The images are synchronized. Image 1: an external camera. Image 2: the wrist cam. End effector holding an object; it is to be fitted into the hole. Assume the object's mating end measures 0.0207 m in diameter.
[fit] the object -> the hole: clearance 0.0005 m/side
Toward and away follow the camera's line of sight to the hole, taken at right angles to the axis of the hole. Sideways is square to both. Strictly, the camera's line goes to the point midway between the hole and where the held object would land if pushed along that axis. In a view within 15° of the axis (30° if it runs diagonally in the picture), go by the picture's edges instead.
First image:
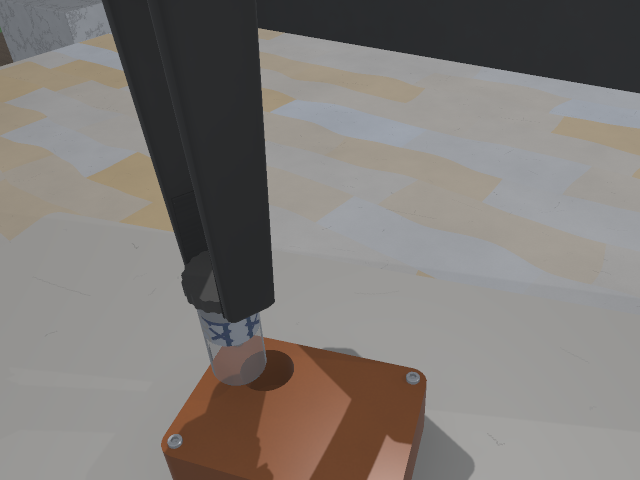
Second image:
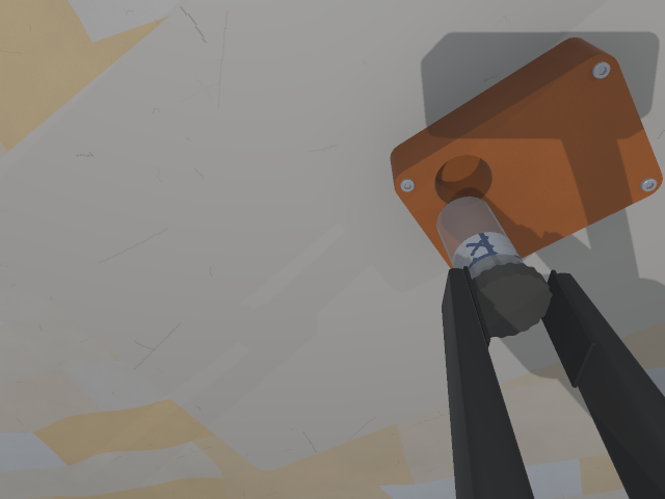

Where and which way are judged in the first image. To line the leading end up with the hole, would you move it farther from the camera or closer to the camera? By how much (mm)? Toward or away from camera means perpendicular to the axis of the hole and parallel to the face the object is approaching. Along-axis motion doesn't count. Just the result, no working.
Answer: 3.7 mm farther
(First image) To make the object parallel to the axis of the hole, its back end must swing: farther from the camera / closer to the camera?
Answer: Farther
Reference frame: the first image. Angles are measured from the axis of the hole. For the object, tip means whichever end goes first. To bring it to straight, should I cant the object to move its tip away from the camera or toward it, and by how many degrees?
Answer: Tip toward the camera, 6°
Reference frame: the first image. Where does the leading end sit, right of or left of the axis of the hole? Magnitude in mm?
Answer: 10.0 mm left
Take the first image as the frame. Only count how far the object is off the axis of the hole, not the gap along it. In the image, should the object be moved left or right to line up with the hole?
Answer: Right
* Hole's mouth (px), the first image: [267, 369]
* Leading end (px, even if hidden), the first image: [239, 364]
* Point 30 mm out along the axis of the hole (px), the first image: [257, 314]
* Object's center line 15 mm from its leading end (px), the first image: [234, 339]
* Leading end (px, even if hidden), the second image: [463, 219]
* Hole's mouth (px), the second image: [463, 181]
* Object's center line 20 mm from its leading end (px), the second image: [479, 250]
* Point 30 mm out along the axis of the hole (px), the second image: [479, 221]
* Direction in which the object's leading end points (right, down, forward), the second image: [-0.07, -0.59, 0.80]
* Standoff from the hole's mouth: 10.2 mm
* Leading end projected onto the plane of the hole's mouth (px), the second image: [458, 205]
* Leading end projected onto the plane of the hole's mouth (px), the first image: [243, 382]
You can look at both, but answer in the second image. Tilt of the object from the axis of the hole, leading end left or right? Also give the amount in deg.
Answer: 5° left
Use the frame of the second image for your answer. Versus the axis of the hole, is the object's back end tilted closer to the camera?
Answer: No
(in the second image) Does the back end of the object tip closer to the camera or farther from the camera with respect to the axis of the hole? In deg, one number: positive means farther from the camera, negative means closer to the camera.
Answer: 5
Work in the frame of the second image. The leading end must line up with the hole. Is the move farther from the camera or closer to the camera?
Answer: Closer
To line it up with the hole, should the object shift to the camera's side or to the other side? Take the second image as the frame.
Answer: the camera's side
